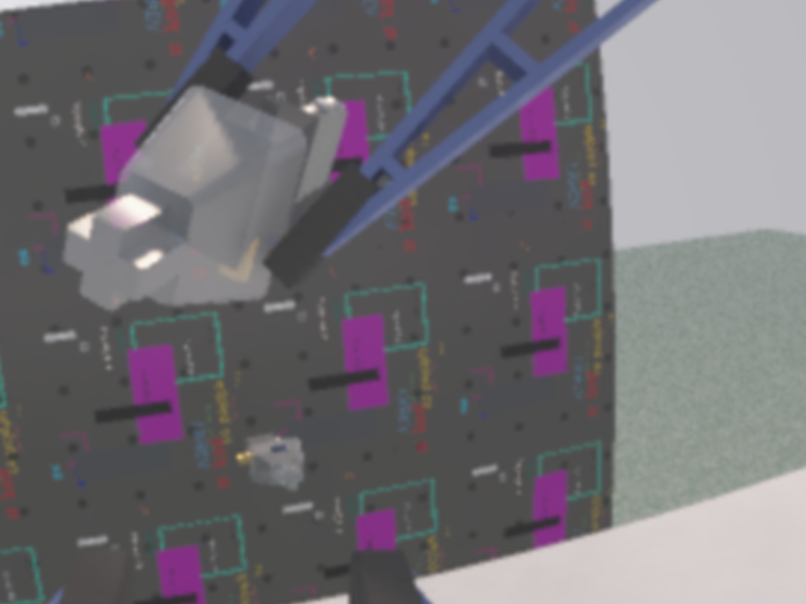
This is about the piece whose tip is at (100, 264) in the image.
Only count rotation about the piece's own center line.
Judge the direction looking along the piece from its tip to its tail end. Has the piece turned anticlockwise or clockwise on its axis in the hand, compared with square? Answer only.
Anticlockwise
